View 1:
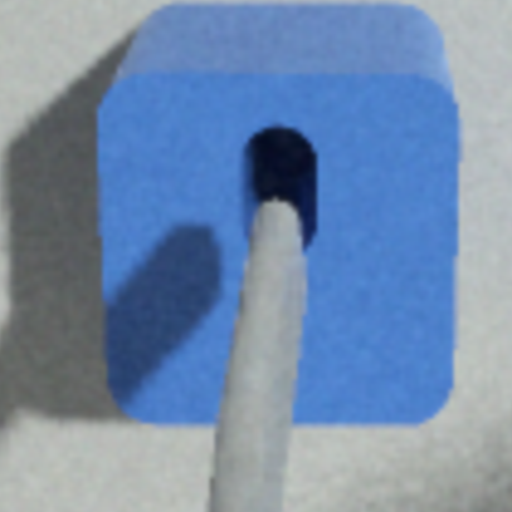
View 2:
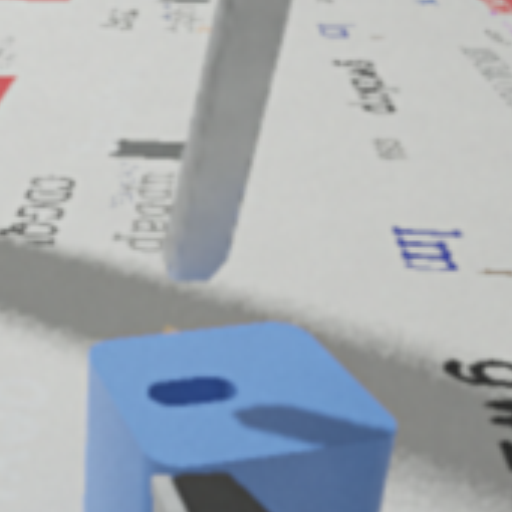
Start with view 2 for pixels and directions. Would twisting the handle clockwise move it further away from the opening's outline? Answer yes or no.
No
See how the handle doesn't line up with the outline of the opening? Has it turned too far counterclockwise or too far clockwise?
counterclockwise
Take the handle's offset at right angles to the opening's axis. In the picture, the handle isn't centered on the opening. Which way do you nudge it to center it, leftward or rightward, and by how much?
Rightward, 2 mm
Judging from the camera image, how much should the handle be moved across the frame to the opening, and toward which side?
2 mm toward the right
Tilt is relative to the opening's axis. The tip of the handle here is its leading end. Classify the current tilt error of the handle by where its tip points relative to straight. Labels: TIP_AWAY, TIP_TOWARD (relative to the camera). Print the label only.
TIP_TOWARD
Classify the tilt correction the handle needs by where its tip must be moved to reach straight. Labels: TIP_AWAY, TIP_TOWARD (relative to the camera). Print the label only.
TIP_AWAY
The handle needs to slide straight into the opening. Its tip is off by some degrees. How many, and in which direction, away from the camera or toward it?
2 degrees, toward the camera.
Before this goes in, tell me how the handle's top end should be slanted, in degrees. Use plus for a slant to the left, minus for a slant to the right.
+8°
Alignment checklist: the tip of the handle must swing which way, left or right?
right
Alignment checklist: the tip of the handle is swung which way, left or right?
left
